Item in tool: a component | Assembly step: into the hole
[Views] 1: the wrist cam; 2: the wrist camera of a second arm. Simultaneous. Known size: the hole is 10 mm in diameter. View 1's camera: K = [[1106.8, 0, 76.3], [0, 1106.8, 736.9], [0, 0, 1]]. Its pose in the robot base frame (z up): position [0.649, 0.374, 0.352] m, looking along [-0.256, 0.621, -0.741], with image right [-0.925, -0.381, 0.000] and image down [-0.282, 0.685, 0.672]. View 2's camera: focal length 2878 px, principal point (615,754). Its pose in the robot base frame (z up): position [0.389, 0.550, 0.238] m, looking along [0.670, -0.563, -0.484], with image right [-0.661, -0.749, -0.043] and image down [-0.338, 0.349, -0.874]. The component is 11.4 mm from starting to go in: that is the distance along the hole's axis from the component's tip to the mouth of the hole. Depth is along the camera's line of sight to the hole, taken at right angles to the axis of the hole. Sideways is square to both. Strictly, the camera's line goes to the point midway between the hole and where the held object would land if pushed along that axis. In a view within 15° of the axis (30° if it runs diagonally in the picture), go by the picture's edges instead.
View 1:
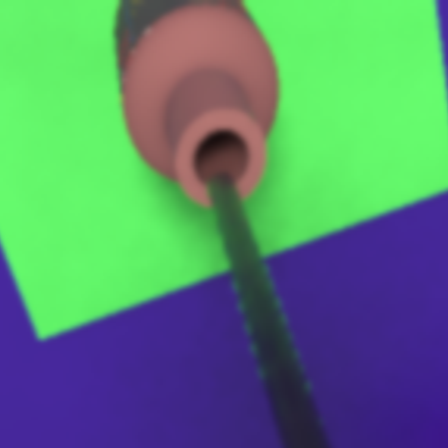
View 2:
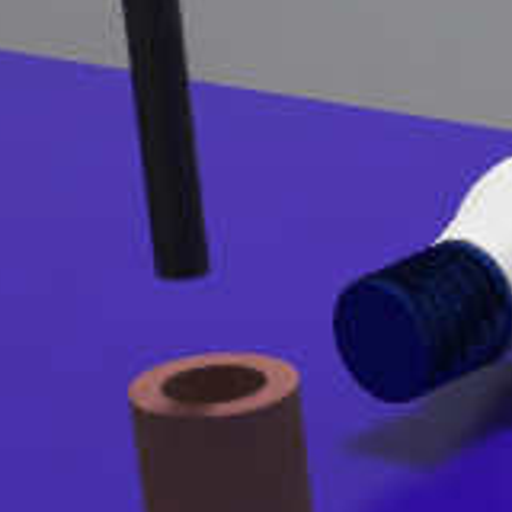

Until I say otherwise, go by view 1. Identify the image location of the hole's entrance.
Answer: (221,159)

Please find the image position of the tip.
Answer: (221,188)

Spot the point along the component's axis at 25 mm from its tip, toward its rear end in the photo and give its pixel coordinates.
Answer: (237,237)

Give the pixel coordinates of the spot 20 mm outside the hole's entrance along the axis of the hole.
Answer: (233,194)

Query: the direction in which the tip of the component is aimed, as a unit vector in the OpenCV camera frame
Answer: [0.00, -0.67, 0.74]

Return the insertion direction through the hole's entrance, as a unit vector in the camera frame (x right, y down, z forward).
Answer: [0.00, -0.67, 0.74]

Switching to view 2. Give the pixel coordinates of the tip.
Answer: (183,271)

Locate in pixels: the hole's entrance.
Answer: (214,384)

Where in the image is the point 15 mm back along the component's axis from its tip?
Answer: (163,109)

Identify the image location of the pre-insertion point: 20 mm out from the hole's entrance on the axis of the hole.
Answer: (189,175)

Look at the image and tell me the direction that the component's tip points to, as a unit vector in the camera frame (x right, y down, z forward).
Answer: [0.04, 0.88, 0.48]

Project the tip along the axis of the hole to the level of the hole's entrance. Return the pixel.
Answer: (197,388)

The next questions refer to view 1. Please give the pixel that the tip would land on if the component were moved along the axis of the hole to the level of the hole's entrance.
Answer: (215,168)

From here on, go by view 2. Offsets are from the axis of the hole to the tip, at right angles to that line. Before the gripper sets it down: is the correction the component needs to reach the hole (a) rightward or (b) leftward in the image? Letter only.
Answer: a

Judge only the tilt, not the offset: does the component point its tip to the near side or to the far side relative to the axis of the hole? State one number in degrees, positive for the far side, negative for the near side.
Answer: 0

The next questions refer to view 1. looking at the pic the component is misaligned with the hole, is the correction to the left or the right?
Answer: to the right

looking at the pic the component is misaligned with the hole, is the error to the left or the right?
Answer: to the left

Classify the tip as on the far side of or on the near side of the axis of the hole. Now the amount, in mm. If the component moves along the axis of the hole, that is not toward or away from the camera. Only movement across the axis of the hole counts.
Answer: 1 mm to the far side
